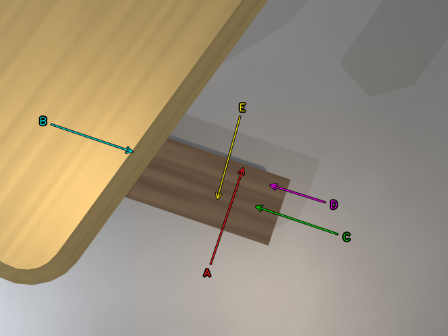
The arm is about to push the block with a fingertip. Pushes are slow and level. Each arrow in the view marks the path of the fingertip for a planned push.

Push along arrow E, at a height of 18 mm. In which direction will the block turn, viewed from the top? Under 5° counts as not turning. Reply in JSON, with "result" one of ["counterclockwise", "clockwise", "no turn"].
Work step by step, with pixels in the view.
The push goes from [240, 116] to [217, 198].
In the view, it goes mostly down.
The center of mass is at [190, 184].
The push's line passes right of the center of mass.
Pushing down, right of the center of mass, turns it clockwise.
Answer: {"result": "clockwise"}
